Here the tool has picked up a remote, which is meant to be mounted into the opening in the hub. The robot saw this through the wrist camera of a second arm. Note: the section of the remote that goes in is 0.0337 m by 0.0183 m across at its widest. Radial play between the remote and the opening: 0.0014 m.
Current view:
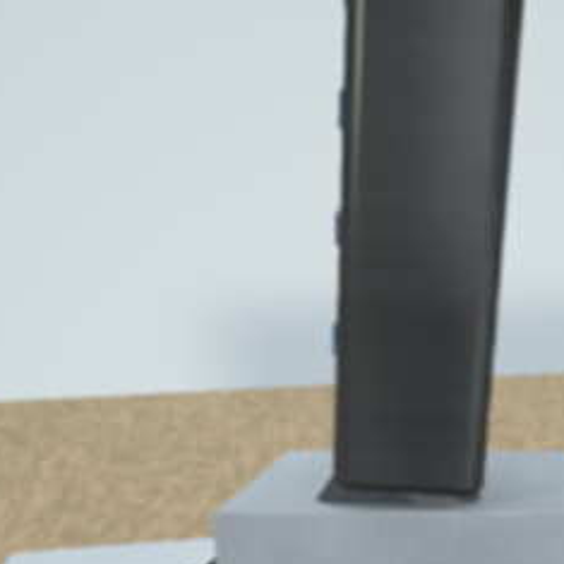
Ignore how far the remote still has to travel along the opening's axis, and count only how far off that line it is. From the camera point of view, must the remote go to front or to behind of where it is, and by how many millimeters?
To behind, 5.0 mm
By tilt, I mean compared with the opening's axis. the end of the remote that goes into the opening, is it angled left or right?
left
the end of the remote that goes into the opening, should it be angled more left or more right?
right
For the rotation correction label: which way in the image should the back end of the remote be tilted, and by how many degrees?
Left, 4°
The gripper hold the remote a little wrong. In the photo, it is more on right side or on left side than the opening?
Right side
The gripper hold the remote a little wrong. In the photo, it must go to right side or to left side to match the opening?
Left side
